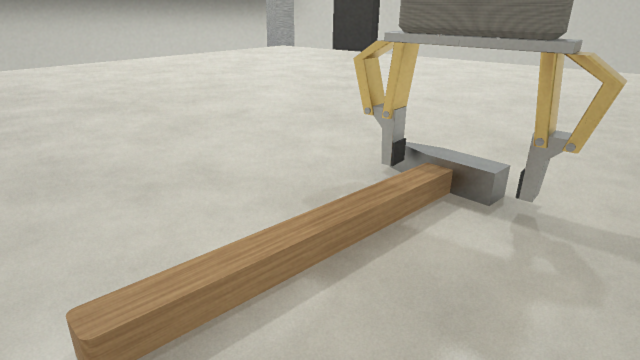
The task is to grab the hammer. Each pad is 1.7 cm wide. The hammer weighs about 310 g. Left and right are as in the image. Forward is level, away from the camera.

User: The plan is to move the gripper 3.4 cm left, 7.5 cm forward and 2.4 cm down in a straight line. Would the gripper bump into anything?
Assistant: Yes
